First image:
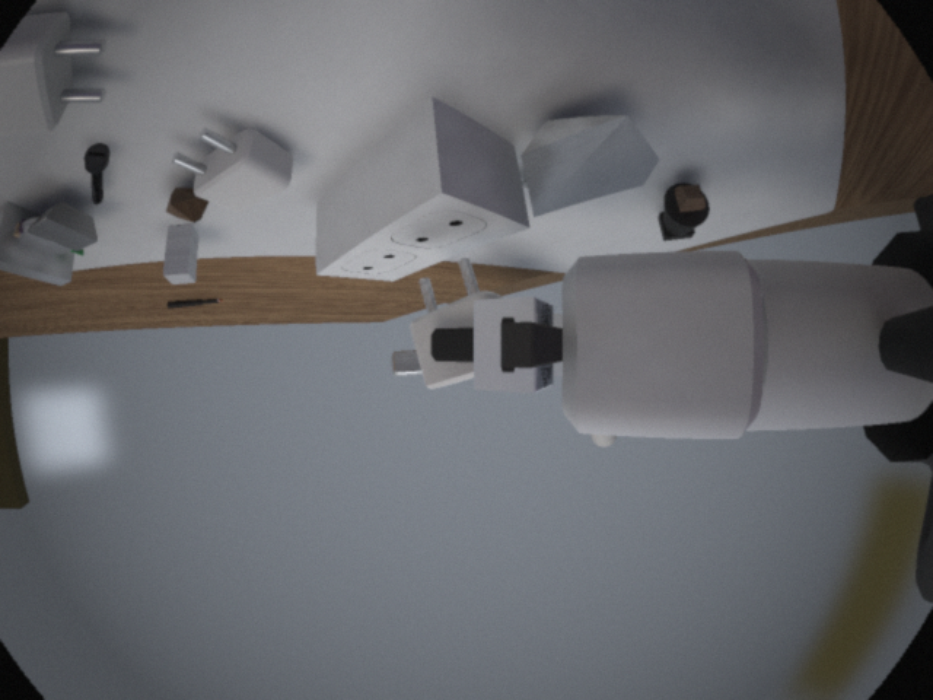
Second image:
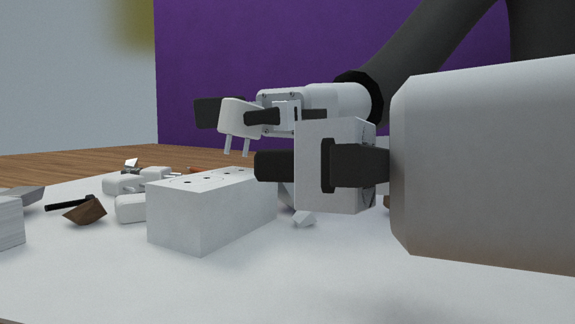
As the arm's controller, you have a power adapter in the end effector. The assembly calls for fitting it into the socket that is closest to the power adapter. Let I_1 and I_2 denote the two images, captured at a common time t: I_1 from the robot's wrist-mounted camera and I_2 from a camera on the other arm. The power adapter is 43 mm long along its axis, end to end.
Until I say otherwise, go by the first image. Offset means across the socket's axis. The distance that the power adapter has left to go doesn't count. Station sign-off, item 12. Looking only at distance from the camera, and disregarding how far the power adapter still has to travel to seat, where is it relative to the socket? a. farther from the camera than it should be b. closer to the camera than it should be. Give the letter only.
a
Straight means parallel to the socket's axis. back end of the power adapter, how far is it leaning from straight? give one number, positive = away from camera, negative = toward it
-5°
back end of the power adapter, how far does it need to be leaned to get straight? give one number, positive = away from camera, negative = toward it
+5°
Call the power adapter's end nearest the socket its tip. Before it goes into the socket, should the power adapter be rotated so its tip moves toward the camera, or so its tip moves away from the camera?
It should be rotated so its tip moves toward the camera.
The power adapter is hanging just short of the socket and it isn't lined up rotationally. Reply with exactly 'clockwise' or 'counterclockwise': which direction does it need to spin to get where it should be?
counterclockwise
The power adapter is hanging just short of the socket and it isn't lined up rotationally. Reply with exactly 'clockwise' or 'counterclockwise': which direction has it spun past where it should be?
clockwise
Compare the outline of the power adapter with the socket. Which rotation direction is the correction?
Counterclockwise
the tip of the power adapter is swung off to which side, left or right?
left
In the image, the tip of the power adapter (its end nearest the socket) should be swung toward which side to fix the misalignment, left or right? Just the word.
right
